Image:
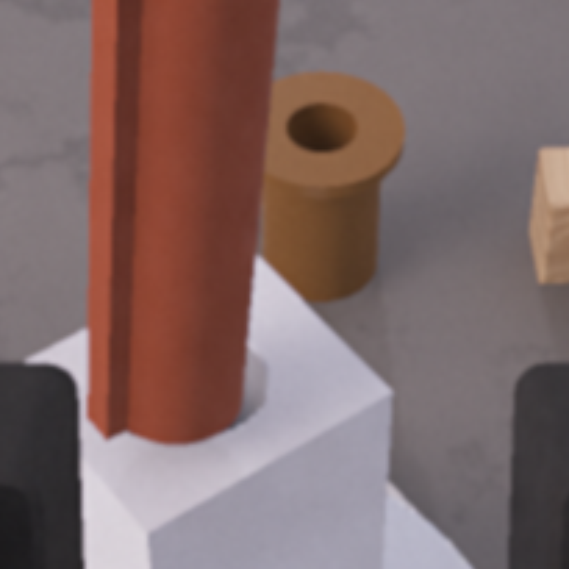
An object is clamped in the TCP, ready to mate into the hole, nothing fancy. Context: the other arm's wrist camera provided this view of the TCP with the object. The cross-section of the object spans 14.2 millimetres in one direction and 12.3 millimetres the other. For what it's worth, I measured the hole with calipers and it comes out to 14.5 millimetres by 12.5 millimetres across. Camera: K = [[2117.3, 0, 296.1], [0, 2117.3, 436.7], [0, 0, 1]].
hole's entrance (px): (199,381)
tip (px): (173,398)
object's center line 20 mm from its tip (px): (183,231)
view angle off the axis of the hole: 40 deg
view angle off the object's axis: 43 deg
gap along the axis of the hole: 3 mm
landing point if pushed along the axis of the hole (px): (175,423)
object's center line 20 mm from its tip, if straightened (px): (162,242)
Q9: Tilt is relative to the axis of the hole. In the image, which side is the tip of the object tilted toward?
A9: Left
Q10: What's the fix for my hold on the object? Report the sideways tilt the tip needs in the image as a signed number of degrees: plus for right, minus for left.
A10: 5°
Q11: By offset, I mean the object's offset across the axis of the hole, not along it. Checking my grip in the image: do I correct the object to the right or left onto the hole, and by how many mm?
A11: Right, 2 mm
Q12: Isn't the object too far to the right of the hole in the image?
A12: No
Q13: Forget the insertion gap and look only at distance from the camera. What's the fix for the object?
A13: Move it away from the camera.
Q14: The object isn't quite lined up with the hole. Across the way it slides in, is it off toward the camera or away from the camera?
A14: toward
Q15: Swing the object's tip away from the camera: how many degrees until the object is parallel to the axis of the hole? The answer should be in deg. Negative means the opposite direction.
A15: 3
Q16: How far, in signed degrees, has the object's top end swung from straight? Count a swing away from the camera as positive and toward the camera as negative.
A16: +3°
